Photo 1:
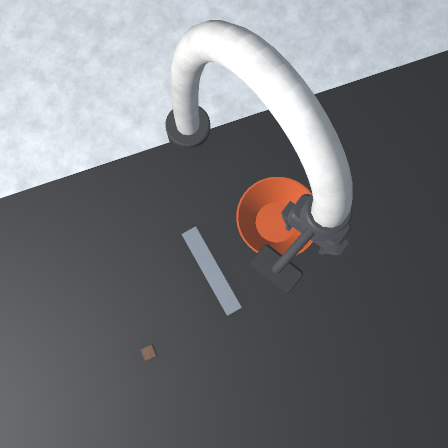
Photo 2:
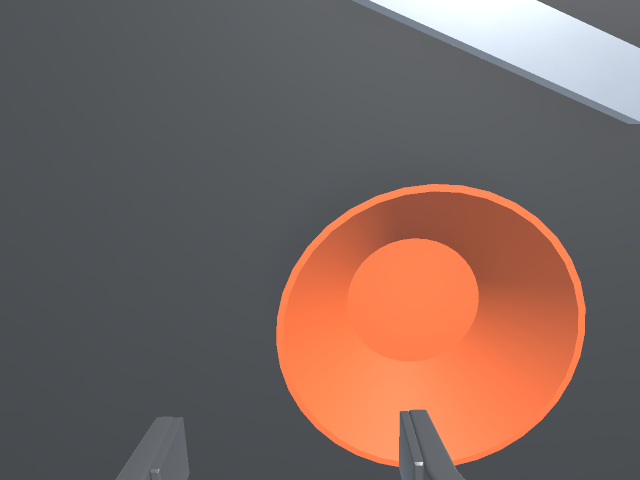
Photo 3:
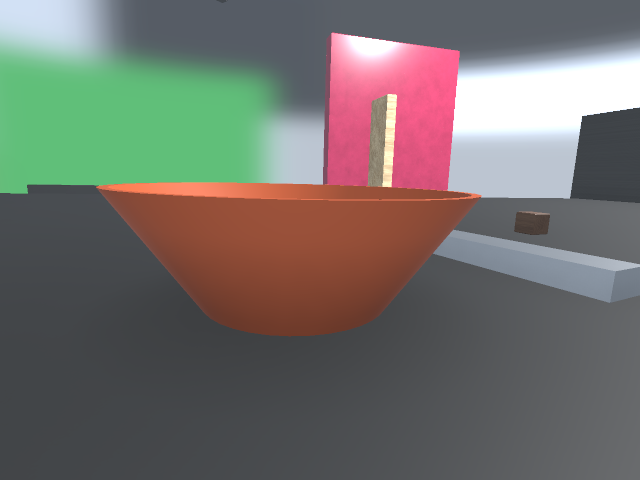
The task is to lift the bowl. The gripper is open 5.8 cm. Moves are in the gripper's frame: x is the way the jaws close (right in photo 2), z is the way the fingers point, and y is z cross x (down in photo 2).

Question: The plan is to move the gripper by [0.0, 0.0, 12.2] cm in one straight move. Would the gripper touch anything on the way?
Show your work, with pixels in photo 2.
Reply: Path of the gripper's tip: [292, 442] to [305, 288]
Height above the table: 16.7 cm to 4.5 cm
Nothing is in the way.
Answer: No.

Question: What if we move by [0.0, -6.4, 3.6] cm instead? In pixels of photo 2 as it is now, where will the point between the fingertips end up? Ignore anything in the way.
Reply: [289, 189]

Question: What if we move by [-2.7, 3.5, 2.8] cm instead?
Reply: [224, 479]

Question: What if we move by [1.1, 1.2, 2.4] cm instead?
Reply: [331, 426]

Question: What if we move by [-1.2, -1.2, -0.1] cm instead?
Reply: [244, 405]
